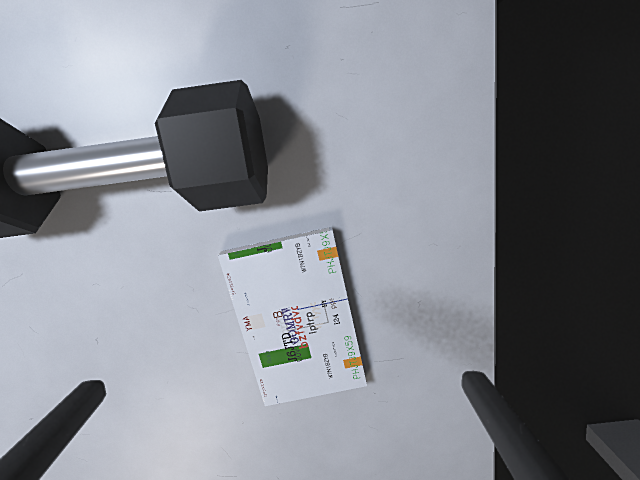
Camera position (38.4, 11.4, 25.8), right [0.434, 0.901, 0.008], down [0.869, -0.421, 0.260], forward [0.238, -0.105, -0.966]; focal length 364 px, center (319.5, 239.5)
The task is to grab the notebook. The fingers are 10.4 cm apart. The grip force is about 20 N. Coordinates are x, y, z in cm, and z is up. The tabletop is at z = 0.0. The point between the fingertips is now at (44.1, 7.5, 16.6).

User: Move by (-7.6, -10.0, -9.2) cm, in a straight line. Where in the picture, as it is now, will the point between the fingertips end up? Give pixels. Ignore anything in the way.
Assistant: (59, 229)

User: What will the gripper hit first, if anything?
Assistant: Nothing
